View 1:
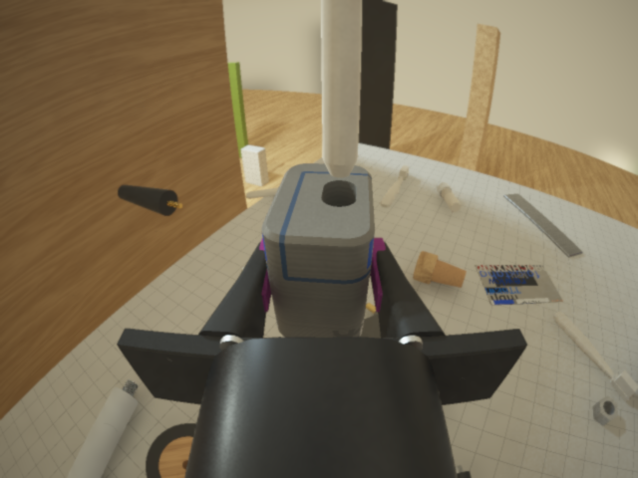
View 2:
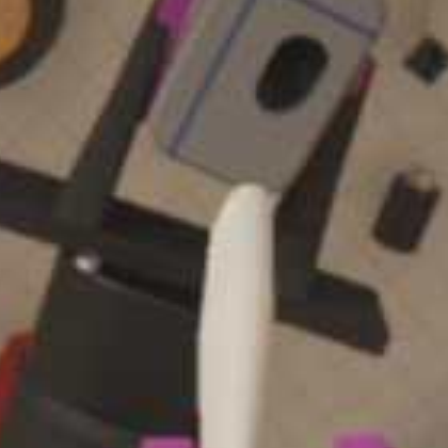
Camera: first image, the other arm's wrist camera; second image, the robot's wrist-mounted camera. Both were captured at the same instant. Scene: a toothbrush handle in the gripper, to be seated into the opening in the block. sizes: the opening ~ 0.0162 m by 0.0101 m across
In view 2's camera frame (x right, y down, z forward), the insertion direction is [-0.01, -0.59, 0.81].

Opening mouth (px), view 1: x=339, y=192
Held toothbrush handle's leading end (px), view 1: x=340, y=169
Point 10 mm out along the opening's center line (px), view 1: x=340, y=161
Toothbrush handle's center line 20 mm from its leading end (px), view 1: x=341, y=76
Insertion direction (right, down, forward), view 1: [0.00, 0.78, 0.62]
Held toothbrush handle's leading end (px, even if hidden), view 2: x=242, y=211
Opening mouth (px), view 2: x=291, y=77
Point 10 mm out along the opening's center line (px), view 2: x=293, y=92
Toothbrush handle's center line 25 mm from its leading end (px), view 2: x=238, y=275
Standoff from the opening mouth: 16.9 mm
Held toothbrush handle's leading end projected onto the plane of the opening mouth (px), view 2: x=243, y=176
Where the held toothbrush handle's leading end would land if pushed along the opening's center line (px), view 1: x=338, y=233

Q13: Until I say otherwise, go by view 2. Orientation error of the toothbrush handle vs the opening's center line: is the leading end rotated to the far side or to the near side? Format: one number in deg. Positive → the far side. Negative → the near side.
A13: 0

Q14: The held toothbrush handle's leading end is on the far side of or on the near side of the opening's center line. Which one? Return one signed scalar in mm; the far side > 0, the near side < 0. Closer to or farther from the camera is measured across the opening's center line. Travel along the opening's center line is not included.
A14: 18.5

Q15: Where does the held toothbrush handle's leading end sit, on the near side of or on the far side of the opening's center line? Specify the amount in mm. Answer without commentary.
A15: 18.5 mm to the far side

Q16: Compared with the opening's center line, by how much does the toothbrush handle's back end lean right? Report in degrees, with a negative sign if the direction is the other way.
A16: 0
